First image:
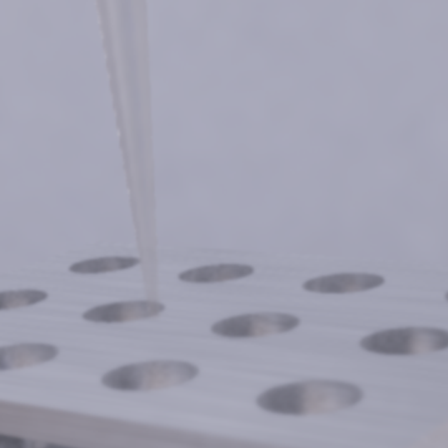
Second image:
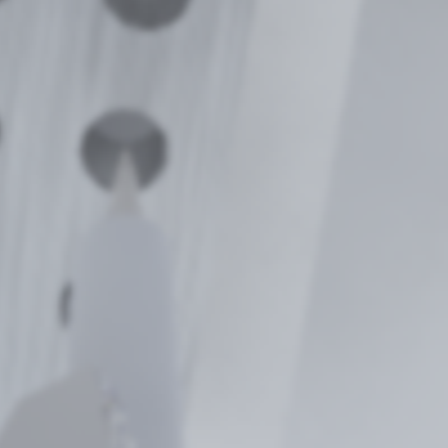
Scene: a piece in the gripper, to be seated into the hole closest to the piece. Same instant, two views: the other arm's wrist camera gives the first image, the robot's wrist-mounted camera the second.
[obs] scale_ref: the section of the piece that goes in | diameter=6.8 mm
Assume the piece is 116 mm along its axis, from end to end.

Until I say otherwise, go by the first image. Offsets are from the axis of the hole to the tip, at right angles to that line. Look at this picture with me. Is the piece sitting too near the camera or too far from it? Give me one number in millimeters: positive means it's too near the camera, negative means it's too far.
+1.3 mm

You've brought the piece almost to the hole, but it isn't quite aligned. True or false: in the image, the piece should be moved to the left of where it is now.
True
